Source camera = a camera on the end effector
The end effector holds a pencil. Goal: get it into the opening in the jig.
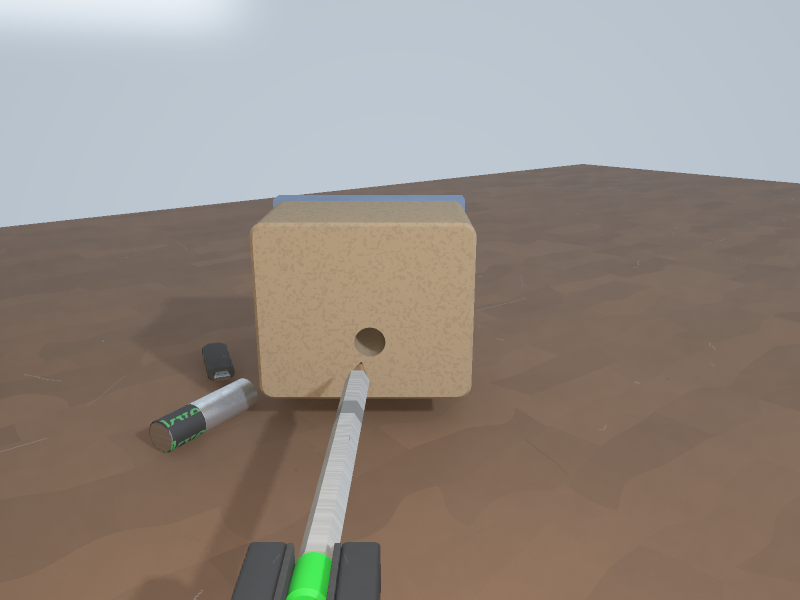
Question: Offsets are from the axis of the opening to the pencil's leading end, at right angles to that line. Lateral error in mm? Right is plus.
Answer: -2.3 mm

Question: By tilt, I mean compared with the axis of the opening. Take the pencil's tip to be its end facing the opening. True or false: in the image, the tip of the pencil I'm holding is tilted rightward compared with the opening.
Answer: True

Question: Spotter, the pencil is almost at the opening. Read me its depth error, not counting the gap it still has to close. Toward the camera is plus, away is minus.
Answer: -3.6 mm

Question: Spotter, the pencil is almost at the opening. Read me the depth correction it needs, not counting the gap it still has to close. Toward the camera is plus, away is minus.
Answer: +3.6 mm
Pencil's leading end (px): (361, 362)
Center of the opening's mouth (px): (369, 342)
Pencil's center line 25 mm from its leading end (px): (355, 389)
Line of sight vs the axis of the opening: 21 degrees
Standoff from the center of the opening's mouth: 1.52 cm
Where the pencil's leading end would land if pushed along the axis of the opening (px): (363, 349)
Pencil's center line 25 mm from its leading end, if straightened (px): (357, 389)
